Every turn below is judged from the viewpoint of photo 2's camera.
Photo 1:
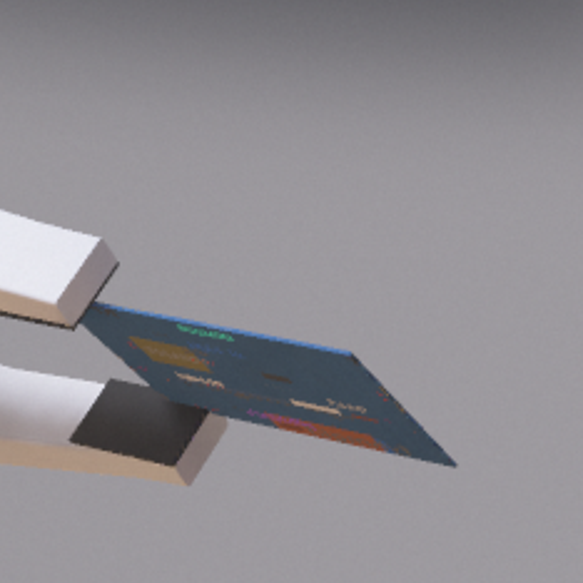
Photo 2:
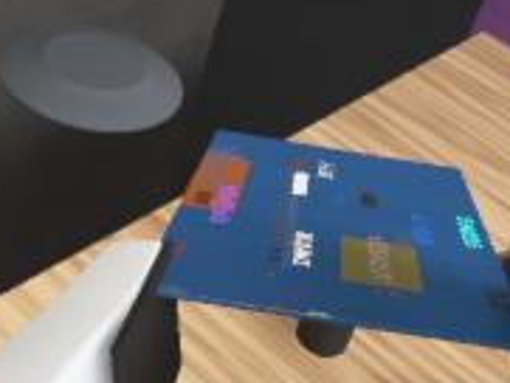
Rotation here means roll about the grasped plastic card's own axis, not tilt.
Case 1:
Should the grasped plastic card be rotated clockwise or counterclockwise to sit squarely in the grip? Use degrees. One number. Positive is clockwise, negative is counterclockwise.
-10
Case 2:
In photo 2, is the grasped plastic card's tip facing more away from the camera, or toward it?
away
